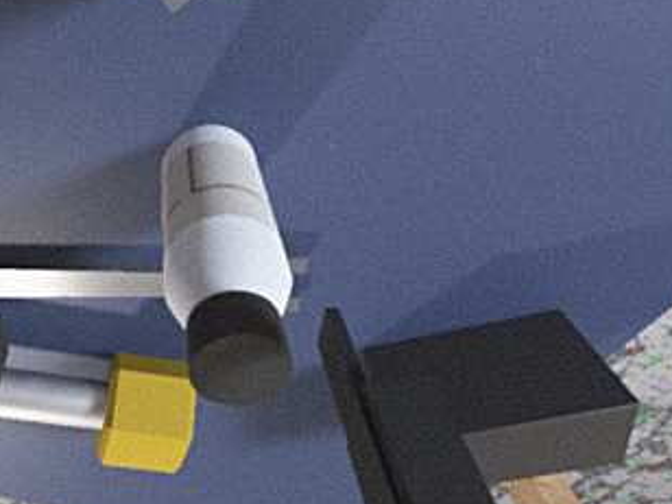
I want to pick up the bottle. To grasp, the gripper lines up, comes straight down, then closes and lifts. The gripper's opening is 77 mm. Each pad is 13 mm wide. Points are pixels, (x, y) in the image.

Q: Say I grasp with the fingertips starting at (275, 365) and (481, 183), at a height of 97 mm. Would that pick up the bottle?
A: No.
